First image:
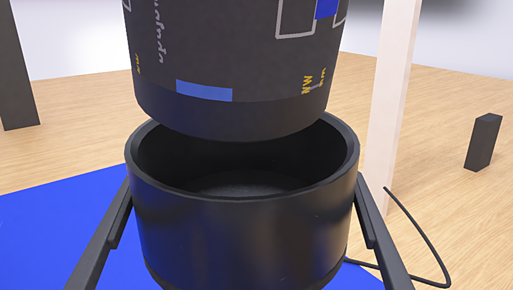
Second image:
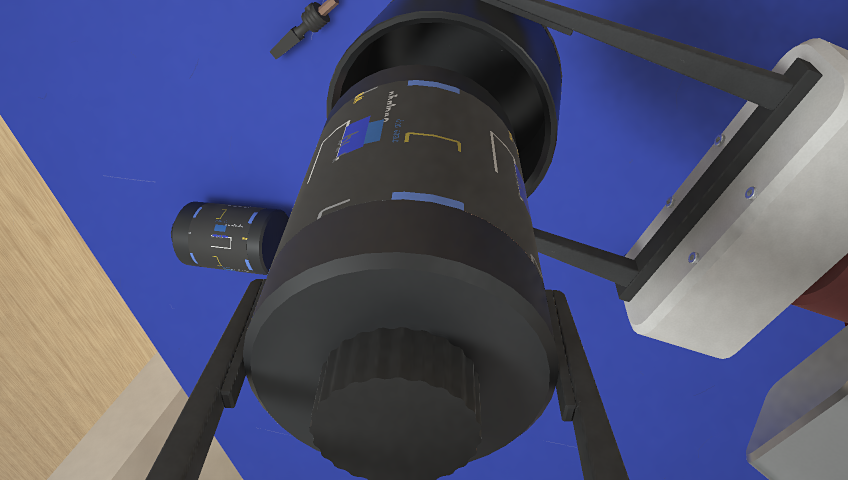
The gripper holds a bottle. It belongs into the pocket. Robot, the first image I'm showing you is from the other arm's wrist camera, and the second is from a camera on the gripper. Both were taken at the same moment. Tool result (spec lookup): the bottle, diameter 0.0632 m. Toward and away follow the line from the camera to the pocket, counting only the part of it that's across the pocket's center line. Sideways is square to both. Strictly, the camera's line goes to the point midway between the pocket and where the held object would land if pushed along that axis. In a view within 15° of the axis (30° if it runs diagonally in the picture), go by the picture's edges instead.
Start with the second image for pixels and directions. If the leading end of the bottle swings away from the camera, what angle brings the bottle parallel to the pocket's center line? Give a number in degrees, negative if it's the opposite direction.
-5
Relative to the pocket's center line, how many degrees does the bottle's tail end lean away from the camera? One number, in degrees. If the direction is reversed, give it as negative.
-5
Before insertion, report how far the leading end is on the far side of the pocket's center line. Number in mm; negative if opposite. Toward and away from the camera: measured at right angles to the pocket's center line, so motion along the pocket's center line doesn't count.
+3
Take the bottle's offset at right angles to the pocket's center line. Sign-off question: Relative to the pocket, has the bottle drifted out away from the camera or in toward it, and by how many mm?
Out away from the camera, 3 mm
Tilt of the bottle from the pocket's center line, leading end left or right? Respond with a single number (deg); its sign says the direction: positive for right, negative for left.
-10
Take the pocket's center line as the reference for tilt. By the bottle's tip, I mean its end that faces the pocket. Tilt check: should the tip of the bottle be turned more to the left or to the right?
right
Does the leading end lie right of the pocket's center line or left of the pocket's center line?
left
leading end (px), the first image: (233, 91)
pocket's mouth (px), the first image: (243, 134)
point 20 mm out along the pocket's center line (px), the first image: (242, 79)
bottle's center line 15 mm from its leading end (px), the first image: (235, 49)
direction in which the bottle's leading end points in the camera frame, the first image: [-0.08, 0.80, 0.59]
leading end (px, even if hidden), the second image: (418, 157)
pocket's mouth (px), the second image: (437, 131)
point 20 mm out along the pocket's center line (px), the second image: (425, 159)
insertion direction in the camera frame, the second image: [0.21, -0.59, 0.78]
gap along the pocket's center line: 15 mm
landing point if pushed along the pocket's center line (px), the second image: (428, 136)
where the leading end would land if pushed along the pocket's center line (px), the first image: (234, 132)
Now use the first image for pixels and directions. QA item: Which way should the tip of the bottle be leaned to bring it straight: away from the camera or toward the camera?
The tip should be leaned 10° toward the camera.
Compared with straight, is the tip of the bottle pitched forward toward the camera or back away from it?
The tip is pitched back away from the camera.
